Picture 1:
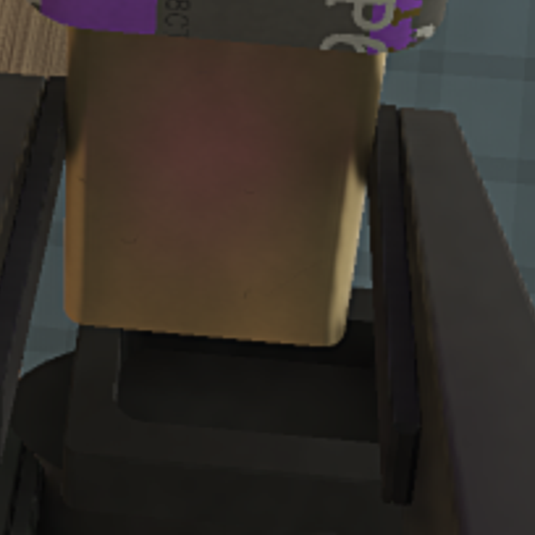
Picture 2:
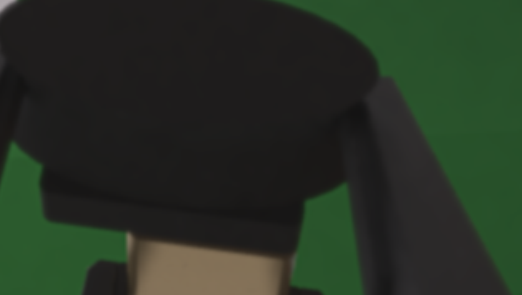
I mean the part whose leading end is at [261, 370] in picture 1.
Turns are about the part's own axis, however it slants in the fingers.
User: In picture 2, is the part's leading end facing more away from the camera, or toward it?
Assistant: away

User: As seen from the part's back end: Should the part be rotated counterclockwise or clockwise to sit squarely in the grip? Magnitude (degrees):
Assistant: 4 degrees counterclockwise
